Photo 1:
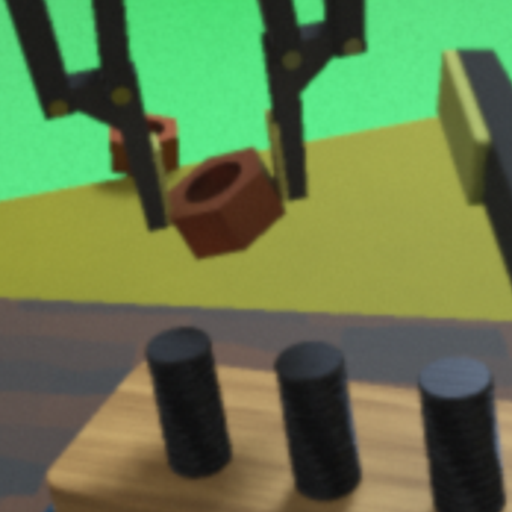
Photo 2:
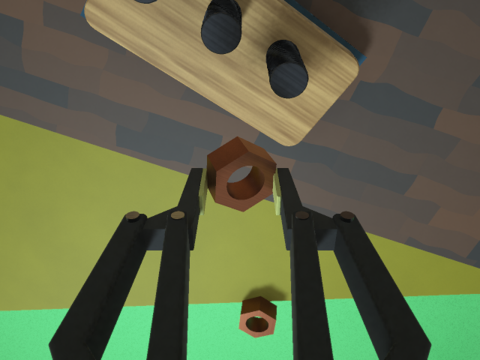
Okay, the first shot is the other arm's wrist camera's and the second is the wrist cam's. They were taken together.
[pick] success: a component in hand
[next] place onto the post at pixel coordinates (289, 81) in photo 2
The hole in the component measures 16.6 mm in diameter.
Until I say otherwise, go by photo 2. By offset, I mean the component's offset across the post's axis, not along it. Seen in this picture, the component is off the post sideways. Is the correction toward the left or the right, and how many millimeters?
Toward the right, 26.0 mm

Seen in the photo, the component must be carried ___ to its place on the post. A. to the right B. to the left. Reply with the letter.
A

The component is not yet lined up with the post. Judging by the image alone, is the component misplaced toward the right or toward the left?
Toward the left

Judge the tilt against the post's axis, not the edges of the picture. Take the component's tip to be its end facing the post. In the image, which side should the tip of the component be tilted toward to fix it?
Right

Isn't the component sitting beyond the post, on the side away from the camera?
Yes
